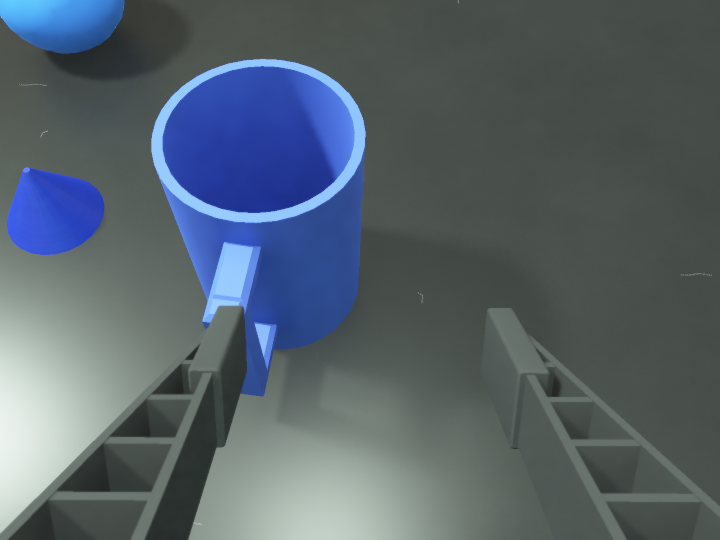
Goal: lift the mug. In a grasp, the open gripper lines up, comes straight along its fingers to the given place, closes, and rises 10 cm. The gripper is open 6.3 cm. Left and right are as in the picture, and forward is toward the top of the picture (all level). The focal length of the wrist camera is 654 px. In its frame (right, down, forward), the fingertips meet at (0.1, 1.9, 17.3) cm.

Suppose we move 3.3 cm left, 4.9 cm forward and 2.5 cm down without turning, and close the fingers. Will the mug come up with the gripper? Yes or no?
Yes
